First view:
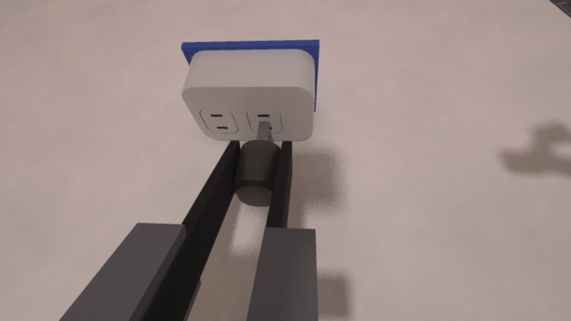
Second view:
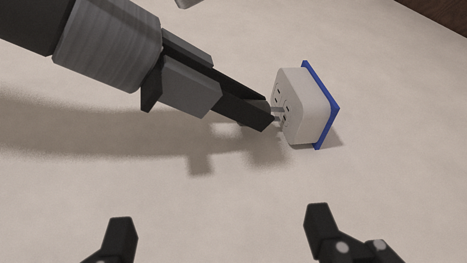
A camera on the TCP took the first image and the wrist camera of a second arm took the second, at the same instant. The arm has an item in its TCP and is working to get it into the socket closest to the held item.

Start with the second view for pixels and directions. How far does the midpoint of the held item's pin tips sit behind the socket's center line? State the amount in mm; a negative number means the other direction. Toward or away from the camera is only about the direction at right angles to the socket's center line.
-0.8
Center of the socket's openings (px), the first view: (265, 122)
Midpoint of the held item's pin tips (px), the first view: (266, 128)
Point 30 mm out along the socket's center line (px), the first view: (260, 165)
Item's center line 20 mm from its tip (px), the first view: (262, 155)
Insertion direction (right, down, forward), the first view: [0.05, -0.88, 0.47]
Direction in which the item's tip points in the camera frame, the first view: [0.06, -0.82, 0.57]
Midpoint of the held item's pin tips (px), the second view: (281, 114)
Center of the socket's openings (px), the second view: (286, 113)
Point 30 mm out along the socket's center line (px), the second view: (258, 114)
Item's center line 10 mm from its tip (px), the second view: (272, 114)
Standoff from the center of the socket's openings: 5.1 mm
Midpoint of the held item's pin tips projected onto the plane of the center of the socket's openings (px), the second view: (286, 114)
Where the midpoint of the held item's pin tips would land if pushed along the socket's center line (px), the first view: (266, 122)
